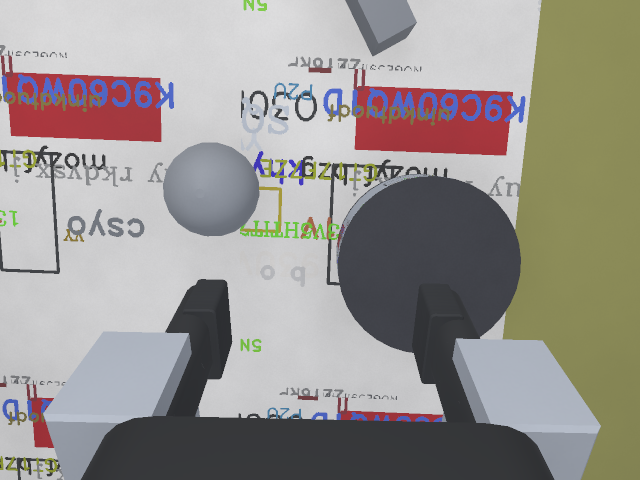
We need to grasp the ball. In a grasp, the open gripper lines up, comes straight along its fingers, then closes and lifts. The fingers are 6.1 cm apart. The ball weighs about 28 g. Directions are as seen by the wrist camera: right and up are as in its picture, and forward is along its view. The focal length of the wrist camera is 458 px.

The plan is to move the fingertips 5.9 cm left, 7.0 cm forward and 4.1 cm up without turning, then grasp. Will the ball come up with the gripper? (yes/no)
yes
